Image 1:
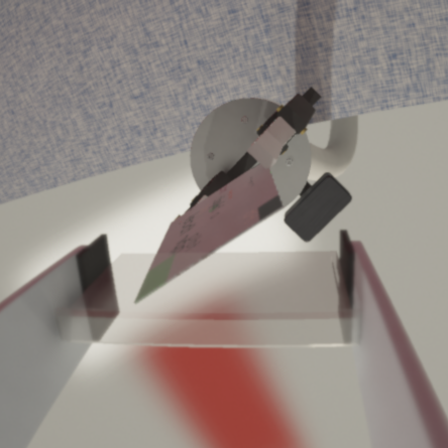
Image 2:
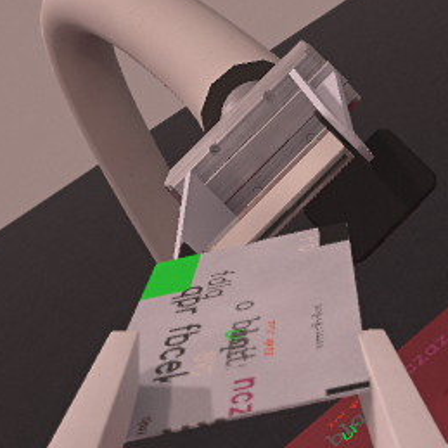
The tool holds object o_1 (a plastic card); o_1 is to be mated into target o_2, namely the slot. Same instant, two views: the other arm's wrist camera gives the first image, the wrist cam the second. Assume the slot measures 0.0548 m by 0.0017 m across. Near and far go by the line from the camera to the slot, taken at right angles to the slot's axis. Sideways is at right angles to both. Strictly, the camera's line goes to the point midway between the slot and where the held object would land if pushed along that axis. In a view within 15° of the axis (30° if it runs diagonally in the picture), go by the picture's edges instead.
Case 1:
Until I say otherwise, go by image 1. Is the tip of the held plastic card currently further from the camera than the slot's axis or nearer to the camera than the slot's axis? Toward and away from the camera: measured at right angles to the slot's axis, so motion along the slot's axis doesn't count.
Further
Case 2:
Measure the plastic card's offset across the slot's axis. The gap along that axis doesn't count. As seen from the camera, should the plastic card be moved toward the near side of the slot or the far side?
near
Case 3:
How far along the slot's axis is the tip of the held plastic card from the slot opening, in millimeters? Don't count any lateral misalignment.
11.7 mm
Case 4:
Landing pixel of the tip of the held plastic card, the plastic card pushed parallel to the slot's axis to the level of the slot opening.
[197, 273]
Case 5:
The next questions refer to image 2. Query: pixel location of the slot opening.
[279, 222]
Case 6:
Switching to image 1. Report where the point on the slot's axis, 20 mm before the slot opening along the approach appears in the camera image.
[235, 236]
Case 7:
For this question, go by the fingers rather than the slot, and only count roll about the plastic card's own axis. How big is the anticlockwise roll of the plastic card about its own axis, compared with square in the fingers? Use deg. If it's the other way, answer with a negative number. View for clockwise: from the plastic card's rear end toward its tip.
14
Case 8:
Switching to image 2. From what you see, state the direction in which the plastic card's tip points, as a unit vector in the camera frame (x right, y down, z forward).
[0.05, -0.12, 0.99]
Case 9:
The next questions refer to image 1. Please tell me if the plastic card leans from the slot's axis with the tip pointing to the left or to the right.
Right
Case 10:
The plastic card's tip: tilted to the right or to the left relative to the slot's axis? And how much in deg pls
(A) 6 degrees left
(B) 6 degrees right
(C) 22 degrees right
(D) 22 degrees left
B
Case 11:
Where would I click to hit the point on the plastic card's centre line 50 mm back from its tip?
[213, 212]
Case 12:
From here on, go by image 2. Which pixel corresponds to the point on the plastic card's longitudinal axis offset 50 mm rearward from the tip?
[236, 327]
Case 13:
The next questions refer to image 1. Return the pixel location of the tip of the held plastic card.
[205, 257]
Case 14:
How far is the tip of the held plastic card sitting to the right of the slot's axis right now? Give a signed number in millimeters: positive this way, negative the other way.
-5.4
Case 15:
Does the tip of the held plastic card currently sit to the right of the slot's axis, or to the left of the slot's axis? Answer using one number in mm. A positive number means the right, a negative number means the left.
-5.4
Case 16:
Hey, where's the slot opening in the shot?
[225, 259]
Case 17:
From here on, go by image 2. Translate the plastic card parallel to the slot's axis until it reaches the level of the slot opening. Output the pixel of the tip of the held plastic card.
[250, 232]
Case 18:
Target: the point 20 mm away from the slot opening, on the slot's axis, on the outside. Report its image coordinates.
[282, 241]
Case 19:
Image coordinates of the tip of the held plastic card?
[251, 243]
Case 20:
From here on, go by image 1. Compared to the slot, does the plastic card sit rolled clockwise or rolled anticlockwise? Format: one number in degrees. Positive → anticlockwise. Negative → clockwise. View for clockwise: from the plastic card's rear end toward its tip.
-31
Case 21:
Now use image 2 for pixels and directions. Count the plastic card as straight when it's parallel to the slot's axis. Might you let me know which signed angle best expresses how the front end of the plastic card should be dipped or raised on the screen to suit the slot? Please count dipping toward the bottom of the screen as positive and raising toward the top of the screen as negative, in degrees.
+5°
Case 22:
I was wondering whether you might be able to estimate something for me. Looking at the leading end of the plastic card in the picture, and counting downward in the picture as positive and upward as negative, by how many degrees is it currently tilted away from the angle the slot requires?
-5°
